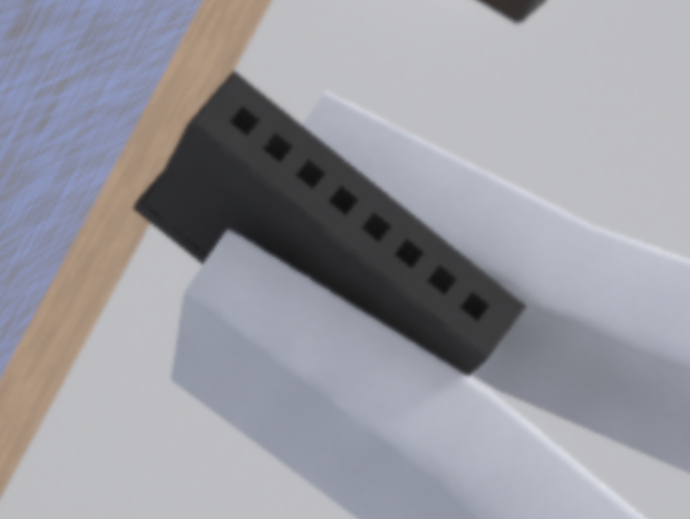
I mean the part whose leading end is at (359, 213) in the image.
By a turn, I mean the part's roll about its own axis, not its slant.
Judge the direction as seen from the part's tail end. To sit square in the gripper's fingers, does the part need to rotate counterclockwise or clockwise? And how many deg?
4 deg clockwise
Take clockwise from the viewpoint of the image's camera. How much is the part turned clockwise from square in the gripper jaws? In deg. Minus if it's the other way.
4
